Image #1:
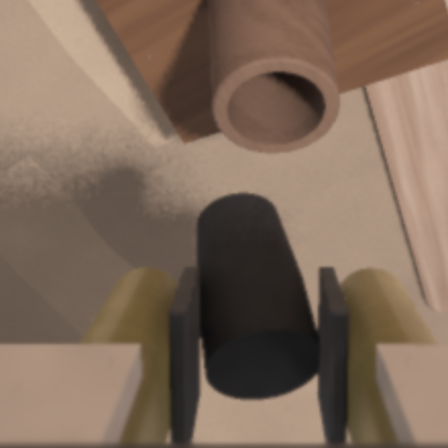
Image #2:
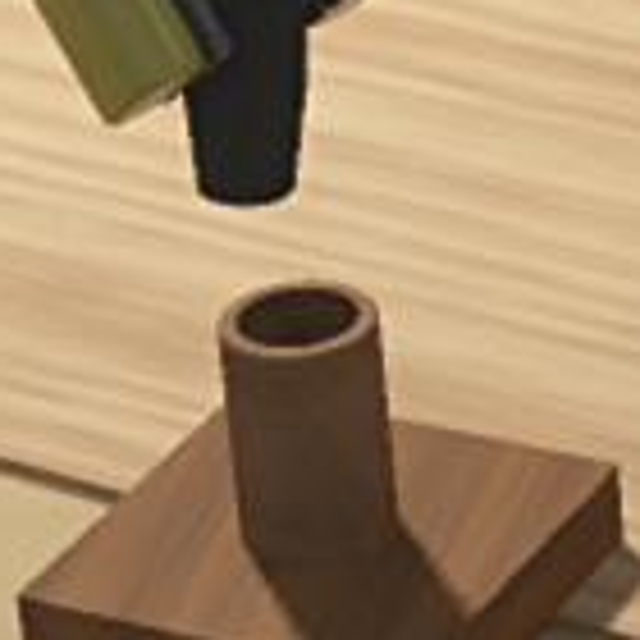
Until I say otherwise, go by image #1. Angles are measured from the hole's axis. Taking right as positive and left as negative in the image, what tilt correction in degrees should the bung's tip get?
6°

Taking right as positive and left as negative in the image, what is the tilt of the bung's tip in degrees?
-6°

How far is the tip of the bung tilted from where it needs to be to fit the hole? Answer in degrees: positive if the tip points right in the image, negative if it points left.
-6°

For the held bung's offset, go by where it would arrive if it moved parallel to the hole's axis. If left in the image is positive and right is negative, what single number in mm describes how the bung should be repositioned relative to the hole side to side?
-7 mm

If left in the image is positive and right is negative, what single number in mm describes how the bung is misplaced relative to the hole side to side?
+7 mm

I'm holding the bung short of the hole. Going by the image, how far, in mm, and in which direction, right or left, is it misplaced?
7 mm, left

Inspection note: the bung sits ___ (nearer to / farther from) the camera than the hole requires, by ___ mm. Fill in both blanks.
Farther from, 2 mm
